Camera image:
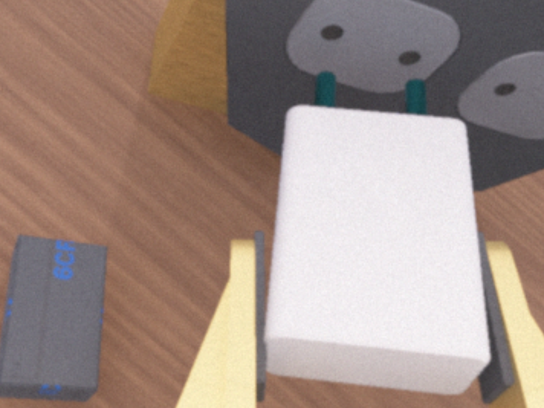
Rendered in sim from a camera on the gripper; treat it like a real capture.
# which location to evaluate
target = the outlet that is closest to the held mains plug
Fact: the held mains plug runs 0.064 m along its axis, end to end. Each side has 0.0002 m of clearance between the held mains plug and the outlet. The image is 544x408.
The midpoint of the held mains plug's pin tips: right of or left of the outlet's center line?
left
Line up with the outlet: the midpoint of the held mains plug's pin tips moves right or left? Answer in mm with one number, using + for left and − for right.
-1
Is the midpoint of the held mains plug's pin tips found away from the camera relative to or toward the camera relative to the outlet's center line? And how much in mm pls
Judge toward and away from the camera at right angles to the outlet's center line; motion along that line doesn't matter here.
away, 6 mm
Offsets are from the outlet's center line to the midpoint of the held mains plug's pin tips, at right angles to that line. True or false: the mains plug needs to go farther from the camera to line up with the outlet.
False
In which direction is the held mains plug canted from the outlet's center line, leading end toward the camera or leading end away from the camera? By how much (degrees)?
away, 6.9 degrees
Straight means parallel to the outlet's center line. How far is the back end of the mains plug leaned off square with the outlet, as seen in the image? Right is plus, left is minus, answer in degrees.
-3.6°
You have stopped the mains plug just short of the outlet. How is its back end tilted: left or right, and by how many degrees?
Left, 3.6°
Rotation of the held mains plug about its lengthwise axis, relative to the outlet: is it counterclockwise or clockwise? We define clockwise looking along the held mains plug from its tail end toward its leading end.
counterclockwise
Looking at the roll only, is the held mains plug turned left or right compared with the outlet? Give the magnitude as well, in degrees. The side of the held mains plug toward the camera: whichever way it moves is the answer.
left, 23.1 degrees
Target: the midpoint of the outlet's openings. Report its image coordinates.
[371, 45]
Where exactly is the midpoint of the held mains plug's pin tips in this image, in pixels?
[370, 80]
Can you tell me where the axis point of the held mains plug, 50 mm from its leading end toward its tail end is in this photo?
[369, 287]
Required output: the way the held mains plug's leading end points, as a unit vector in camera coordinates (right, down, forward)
[0.12, -0.80, 0.58]
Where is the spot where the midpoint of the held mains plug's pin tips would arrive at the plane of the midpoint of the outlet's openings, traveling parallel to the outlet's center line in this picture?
[368, 63]
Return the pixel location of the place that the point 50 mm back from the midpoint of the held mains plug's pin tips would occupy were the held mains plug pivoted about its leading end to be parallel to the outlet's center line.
[389, 300]
